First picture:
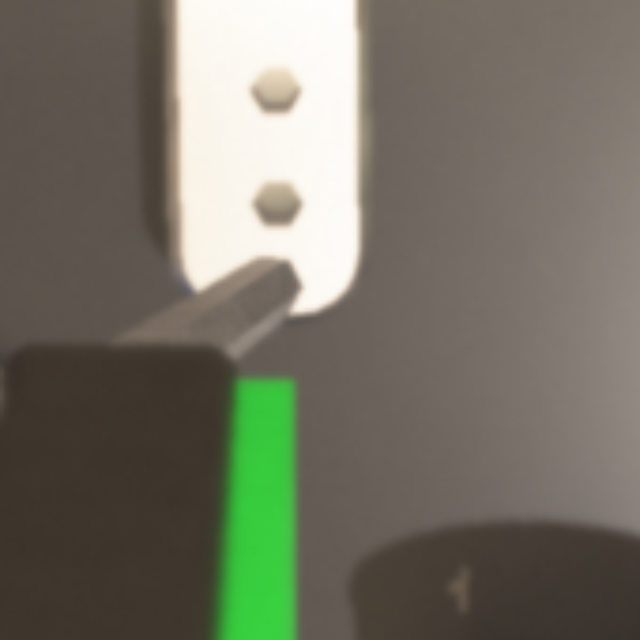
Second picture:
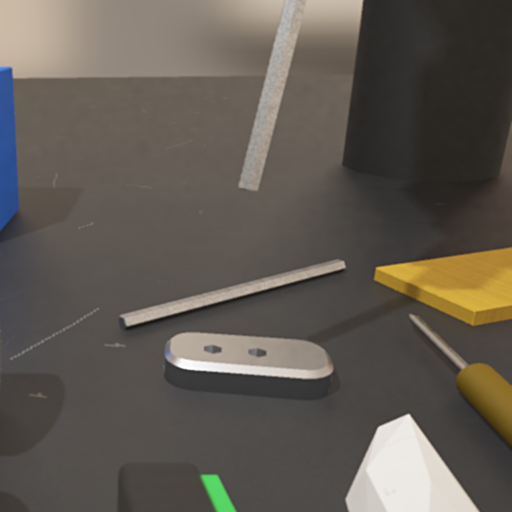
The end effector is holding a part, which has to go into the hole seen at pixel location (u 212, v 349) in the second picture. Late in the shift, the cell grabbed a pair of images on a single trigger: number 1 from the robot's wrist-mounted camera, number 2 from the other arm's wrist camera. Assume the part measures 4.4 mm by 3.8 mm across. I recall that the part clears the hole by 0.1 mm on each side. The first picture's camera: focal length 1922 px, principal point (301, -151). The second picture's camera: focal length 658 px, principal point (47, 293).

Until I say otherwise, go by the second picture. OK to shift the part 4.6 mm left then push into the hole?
Not yet. Tilt the part's rear end 9 deg left and 11 deg towards the camera, pivoting on its tip. Then make that move, and push it straight in.
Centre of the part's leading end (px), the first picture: (273, 285)
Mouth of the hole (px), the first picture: (277, 204)
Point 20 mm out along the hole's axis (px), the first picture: (274, 275)
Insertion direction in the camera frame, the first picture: [0.00, -0.08, 1.00]
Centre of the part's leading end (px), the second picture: (247, 190)
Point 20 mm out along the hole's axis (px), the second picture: (218, 266)
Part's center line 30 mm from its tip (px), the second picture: (286, 36)
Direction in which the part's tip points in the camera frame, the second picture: [-0.18, 0.95, 0.24]
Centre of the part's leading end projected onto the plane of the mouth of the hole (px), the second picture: (233, 351)
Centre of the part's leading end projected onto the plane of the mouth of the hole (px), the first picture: (279, 151)
